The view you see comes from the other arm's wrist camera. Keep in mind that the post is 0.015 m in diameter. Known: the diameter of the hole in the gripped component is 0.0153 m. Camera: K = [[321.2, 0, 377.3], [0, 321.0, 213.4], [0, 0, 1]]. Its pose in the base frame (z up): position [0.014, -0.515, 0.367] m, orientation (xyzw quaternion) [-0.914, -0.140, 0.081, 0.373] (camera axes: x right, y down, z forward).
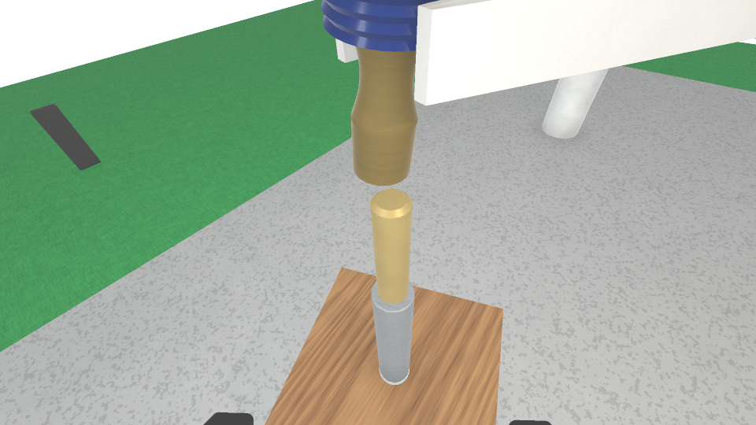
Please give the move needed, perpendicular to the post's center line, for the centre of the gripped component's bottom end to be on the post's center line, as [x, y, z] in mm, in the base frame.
[3.8, -2.5, 0.0]
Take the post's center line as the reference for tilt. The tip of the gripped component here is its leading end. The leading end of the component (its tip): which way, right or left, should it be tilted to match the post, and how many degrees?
Right, 4°
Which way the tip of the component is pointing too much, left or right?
It points too much to the left.
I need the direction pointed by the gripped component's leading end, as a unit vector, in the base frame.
[-0.10, 0.06, -0.99]
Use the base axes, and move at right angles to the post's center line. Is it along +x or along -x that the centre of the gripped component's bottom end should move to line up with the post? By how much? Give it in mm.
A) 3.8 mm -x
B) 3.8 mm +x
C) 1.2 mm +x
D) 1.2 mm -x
B
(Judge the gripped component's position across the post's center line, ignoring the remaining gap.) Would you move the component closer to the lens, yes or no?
Yes
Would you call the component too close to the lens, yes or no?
No
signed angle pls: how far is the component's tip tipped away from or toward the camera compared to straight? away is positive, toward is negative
+5°
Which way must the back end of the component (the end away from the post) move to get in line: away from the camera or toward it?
Away from the camera
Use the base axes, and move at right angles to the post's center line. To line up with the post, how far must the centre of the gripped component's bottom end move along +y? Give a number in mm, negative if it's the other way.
-2.5
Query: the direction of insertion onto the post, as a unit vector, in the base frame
[0.00, 0.00, -1.00]
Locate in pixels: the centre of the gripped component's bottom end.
[381, 165]
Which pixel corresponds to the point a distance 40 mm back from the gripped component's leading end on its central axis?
[389, 38]
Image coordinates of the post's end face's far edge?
[390, 188]
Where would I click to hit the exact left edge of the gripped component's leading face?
[352, 165]
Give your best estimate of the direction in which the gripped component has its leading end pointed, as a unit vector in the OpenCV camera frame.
[-0.03, 0.64, 0.77]
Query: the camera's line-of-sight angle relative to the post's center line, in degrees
47 degrees
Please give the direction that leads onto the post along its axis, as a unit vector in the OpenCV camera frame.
[0.04, 0.70, 0.71]
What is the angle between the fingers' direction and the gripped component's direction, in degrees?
90 degrees
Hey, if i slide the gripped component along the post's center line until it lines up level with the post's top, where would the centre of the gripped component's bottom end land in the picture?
[382, 192]
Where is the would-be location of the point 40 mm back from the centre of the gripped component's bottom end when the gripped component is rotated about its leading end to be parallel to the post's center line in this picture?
[375, 33]
